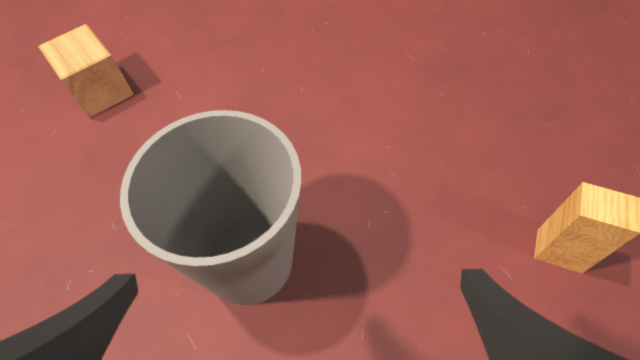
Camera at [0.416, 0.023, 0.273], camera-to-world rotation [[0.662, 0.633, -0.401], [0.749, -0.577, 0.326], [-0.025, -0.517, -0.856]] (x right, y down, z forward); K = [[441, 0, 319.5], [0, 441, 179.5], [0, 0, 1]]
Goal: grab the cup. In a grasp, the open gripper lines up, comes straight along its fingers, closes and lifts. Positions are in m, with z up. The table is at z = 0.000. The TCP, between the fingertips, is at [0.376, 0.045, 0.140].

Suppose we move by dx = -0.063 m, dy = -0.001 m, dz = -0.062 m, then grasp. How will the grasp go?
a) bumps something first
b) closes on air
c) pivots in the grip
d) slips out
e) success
e

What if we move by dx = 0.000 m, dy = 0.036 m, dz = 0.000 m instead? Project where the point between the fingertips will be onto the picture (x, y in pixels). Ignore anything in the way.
[380, 210]

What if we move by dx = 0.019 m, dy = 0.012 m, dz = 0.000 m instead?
[366, 300]
